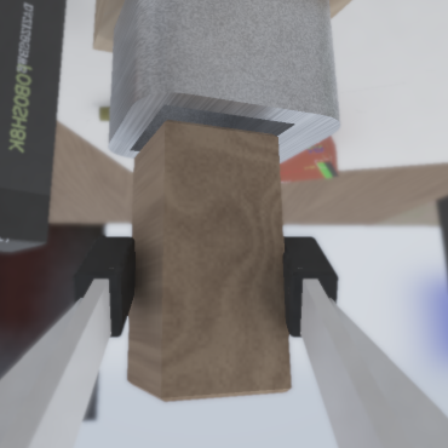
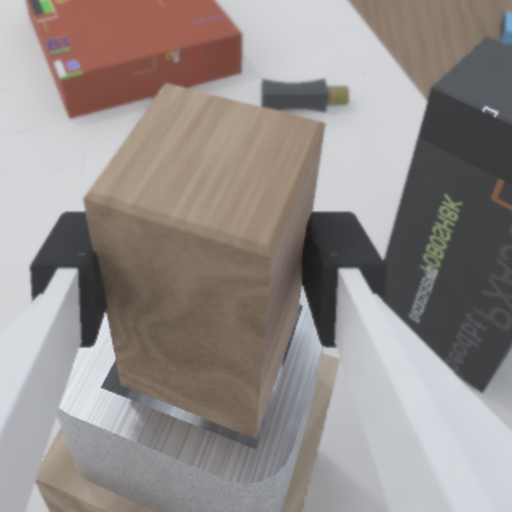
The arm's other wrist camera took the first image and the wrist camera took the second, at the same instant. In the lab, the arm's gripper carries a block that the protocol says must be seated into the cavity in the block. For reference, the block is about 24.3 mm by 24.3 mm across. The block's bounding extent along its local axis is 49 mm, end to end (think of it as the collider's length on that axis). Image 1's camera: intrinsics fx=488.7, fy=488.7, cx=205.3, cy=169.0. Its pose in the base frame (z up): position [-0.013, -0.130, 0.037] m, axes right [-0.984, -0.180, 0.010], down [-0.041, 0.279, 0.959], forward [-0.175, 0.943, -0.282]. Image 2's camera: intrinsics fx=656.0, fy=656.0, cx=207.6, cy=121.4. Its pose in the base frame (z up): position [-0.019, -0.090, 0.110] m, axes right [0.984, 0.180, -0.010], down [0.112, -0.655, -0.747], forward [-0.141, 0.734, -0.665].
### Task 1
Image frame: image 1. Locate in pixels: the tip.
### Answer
(201, 144)
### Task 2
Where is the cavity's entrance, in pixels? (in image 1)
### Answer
(206, 138)
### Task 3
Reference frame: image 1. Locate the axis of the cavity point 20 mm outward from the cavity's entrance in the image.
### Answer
(207, 226)
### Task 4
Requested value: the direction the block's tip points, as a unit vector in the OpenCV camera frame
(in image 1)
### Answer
[-0.01, -0.96, 0.28]
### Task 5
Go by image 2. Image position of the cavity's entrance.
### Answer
(206, 344)
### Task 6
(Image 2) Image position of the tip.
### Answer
(213, 350)
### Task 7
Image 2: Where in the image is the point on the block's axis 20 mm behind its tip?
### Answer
(212, 285)
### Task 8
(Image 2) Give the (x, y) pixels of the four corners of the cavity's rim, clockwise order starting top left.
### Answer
(167, 261), (303, 305), (256, 449), (100, 387)
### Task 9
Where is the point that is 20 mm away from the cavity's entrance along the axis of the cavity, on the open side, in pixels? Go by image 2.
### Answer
(205, 281)
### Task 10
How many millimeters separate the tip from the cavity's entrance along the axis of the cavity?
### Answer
2 mm
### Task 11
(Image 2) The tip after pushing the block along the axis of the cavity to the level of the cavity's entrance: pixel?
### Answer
(213, 357)
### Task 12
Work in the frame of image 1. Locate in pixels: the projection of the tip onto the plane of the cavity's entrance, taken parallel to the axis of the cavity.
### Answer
(201, 134)
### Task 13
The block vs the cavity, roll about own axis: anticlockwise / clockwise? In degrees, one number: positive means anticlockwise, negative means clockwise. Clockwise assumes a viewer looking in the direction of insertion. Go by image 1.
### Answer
0
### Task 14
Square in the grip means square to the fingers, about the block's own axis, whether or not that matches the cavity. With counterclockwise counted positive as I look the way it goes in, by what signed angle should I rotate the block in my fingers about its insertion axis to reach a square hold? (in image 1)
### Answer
22°
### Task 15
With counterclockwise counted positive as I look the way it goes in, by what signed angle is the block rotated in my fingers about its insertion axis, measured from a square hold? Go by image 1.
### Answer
-22°
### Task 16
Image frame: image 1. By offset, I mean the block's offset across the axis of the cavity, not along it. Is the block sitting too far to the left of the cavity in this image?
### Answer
Yes
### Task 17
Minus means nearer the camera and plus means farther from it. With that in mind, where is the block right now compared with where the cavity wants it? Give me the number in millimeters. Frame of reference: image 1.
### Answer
-3 mm
